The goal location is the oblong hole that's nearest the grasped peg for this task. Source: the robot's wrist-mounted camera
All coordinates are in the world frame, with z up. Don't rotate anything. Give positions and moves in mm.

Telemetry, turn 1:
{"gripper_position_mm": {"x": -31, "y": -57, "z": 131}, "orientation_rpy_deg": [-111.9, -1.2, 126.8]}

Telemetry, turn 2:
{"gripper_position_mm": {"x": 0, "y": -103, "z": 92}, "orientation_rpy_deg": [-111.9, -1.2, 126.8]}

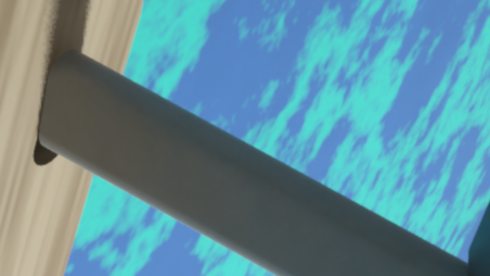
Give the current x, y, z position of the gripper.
{"x": 0, "y": -103, "z": 92}
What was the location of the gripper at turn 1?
{"x": -31, "y": -57, "z": 131}
